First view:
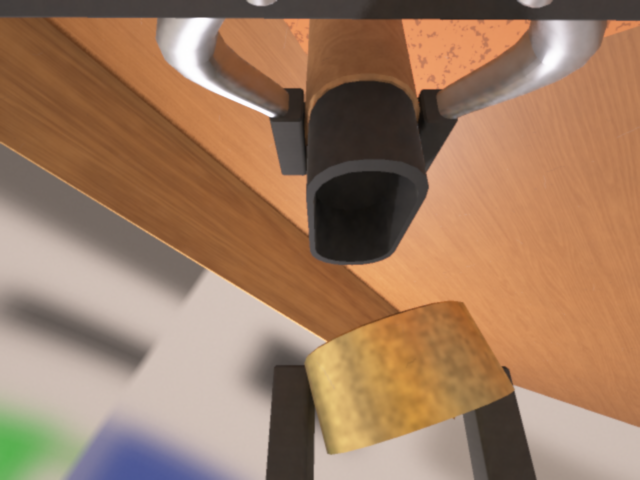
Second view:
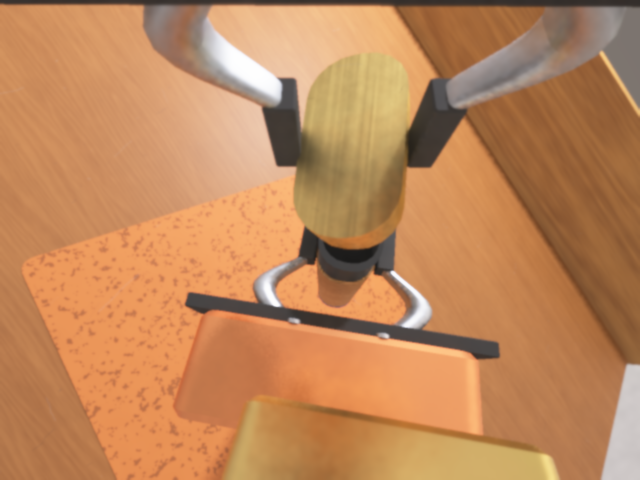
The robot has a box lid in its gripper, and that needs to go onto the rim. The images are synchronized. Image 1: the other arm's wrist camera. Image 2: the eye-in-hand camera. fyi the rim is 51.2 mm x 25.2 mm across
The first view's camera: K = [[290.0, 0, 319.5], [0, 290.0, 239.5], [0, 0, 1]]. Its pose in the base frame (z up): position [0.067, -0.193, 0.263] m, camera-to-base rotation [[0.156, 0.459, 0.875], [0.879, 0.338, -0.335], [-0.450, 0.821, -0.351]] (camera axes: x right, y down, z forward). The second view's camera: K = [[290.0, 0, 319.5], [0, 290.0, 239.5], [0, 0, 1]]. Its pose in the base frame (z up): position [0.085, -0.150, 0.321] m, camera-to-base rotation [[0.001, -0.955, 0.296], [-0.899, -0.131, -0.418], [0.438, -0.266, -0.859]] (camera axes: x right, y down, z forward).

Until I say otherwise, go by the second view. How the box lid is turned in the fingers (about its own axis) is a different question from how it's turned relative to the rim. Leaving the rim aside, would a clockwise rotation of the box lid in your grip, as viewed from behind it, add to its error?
Yes
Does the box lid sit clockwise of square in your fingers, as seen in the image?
Yes
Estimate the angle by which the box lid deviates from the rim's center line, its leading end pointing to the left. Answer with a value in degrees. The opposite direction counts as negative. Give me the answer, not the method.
-17
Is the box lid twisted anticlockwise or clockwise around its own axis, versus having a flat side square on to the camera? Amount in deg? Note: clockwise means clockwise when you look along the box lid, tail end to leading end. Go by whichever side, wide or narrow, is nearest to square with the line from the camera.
24° clockwise
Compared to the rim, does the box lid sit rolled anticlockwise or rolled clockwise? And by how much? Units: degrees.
1° anticlockwise
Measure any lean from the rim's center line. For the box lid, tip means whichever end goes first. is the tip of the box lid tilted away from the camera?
yes
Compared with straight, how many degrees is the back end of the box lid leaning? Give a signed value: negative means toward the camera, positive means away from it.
-8°
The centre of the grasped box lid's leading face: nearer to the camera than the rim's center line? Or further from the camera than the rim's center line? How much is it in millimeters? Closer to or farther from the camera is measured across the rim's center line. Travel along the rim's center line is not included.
2 mm further
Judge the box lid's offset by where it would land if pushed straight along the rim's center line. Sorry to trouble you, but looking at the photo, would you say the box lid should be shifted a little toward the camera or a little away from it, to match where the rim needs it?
toward
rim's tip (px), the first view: (357, 228)
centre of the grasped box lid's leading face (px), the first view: (373, 352)
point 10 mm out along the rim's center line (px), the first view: (359, 265)
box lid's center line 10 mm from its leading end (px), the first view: (393, 403)
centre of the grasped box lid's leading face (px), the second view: (358, 162)
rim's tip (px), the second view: (355, 209)
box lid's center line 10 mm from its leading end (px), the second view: (351, 144)
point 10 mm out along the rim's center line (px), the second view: (358, 197)
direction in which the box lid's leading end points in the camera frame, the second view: [0.31, 0.24, 0.92]
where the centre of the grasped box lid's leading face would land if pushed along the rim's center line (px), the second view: (349, 204)
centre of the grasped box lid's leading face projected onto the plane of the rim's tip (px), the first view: (366, 232)
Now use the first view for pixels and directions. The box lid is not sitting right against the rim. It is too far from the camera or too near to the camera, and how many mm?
Too far from the camera, by 2 mm.
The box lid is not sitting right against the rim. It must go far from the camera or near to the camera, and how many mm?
Near to the camera, by 2 mm.
